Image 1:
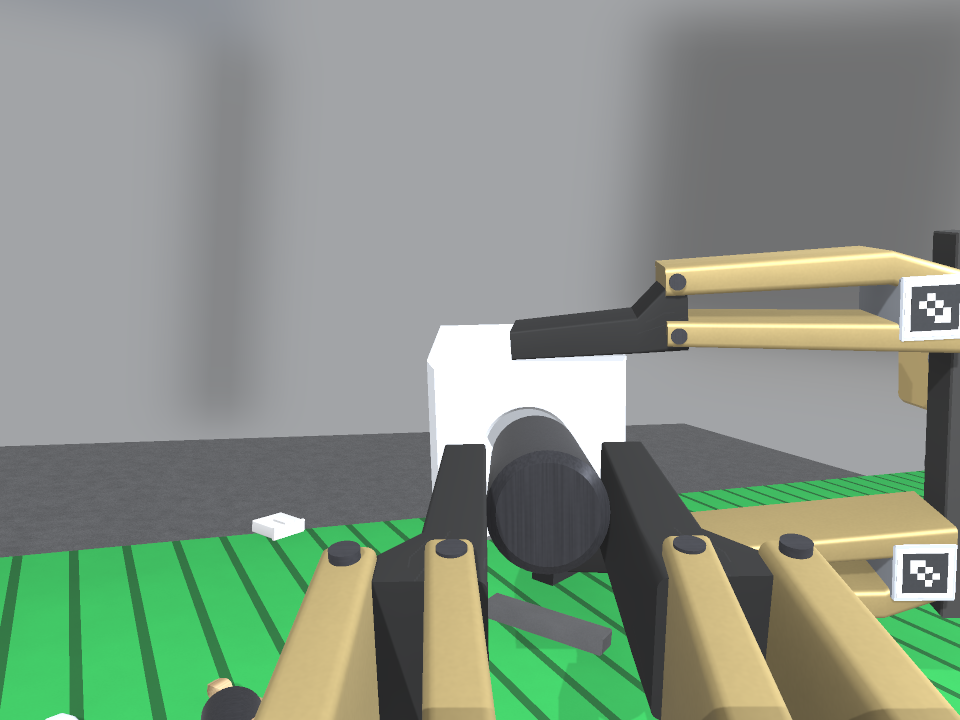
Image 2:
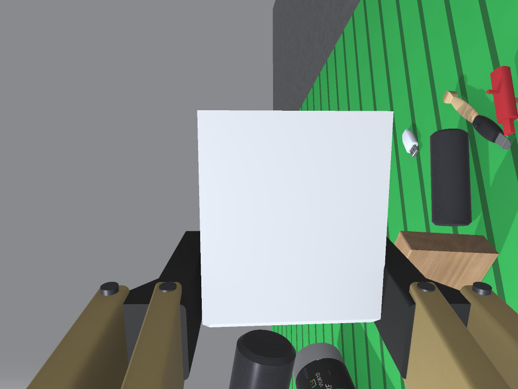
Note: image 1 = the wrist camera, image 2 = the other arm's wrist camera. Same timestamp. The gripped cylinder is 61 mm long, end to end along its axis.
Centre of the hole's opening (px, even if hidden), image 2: [280, 289]
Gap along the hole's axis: 21.3 mm
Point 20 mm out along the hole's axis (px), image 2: [279, 338]
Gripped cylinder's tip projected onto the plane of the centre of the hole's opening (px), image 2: [267, 291]
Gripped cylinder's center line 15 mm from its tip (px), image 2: [260, 377]
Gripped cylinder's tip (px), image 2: [267, 343]
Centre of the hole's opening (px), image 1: [527, 450]
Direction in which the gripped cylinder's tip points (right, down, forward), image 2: [0.17, -0.97, -0.17]
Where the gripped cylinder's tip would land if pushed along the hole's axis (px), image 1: [530, 434]
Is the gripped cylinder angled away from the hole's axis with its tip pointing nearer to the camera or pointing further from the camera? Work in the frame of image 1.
Further
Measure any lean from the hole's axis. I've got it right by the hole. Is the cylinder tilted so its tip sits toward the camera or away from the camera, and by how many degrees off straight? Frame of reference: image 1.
Tip away from the camera, 10°
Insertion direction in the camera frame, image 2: [0.00, -0.99, -0.17]
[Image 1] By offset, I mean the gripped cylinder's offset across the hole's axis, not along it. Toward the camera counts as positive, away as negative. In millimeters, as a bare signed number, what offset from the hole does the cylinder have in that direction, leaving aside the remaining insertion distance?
4.8
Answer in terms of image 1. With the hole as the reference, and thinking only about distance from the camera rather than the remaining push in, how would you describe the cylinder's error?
Closer to the camera than the target
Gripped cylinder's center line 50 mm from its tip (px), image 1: [545, 501]
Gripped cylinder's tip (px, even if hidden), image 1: [535, 458]
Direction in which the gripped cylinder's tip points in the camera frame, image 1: [0.02, -0.03, 1.00]
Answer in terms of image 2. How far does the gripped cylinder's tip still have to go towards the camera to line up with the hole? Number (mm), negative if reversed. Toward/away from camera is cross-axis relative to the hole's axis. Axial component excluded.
-1.5
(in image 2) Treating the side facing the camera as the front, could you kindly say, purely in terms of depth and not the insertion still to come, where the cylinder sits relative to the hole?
In front of it
